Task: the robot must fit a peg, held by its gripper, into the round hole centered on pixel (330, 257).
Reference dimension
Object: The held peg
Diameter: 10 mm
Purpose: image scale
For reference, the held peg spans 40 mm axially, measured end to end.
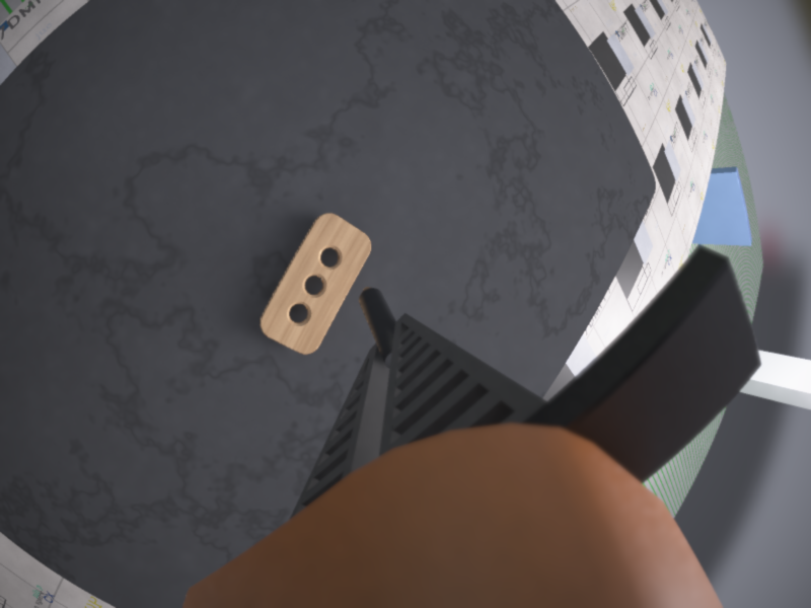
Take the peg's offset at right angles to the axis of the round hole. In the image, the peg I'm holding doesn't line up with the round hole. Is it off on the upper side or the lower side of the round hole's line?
lower

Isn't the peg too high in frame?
No

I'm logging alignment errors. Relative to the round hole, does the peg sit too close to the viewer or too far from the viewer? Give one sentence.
It sits too far from the viewer.

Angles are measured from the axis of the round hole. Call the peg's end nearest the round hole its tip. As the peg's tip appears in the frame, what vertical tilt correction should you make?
Tip tilted down

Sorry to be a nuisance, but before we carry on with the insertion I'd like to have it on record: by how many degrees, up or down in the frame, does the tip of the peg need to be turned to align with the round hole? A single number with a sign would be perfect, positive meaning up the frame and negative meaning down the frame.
-31°
